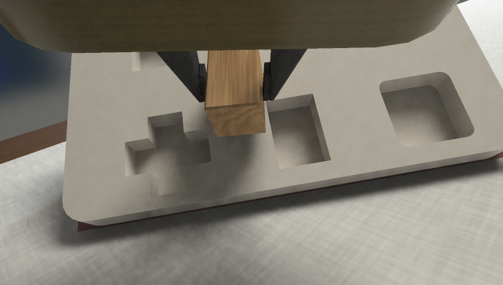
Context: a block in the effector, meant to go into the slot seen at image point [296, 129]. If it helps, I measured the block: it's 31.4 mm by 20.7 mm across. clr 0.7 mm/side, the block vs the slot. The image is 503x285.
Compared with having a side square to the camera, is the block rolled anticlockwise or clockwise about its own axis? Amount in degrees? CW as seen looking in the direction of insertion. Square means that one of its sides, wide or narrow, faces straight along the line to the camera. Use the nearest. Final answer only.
clockwise, 13°
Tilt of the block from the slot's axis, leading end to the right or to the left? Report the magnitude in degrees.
right, 5°
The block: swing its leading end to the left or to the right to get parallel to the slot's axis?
left
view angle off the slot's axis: 25°
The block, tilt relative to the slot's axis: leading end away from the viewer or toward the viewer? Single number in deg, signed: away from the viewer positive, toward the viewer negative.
-6
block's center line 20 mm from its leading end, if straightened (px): x=237, y=80
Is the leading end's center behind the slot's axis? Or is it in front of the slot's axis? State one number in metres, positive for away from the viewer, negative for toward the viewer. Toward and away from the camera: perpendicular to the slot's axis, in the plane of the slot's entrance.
0.0108
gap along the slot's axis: 0.0026 m
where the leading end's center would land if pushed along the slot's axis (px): x=242, y=107
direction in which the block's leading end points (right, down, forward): [0.14, 0.46, 0.87]
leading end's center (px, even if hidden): x=241, y=105
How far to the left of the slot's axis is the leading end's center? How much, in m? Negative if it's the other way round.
0.0244
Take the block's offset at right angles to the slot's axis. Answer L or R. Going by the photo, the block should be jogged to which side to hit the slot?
R
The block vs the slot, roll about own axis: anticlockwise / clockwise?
clockwise
